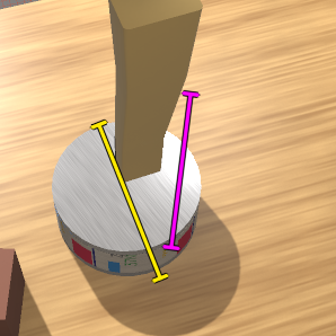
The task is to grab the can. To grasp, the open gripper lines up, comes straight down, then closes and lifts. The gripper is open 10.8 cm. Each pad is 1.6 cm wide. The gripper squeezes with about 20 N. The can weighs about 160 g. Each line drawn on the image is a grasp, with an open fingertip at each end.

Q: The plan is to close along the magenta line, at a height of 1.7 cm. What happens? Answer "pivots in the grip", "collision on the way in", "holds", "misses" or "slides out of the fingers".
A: collision on the way in
